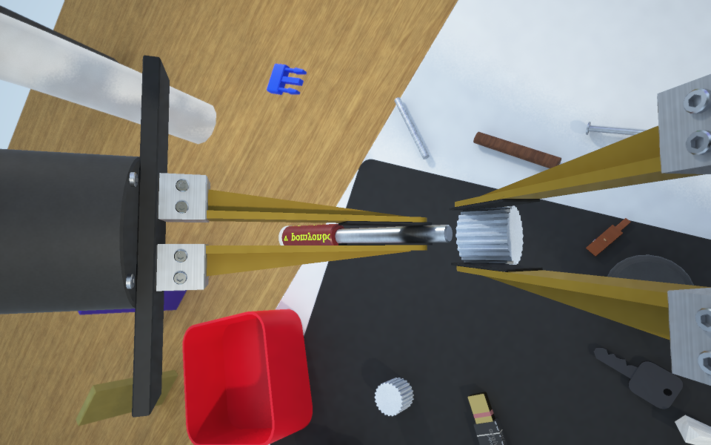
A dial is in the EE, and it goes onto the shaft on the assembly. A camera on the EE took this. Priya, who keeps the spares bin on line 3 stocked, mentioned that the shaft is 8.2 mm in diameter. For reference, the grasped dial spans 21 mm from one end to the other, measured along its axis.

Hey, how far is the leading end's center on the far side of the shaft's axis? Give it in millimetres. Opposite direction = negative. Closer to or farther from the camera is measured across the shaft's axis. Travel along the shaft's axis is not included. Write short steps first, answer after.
Leading end at (466, 236), shaft at (449, 233)
Gap along the axis ≈ 6.4 mm
Pushed straight on, it lands at (453, 236)
Its miss has a component of 3.6 px further from the camera
Scale that way ≈ 0.9 px/mm
Offset = 3.6 / 0.9 = 4.0 mm
Answer: +4.0
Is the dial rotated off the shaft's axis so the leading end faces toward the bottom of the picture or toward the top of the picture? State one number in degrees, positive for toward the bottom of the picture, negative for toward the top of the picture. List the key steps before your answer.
Leading end at (466, 236)
20 mm back along its center line: (513, 235)
If it were straight, that would be at (513, 235)
The difference has a component of 0.0 px toward the top of the picture
At about 2.41 px/mm, that's 0.0 / 2.41 = 0.0 mm
Its tail end leans asin(0.0 / 20) = 0° that way
Answer: 0
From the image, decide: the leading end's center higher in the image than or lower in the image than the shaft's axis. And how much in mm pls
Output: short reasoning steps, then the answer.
Leading end at (466, 236), shaft at (449, 233)
Gap along the axis ≈ 6.4 mm
Pushed straight on, it lands at (453, 236)
Its miss has a component of 2.9 px toward the bottom of the picture
Scale that way ≈ 2.21 px/mm
Offset = 2.9 / 2.21 = 1.3 mm
Answer: 1.3 mm lower
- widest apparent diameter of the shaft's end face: 15 px
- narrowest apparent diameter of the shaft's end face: 6 px
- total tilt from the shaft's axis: 0°
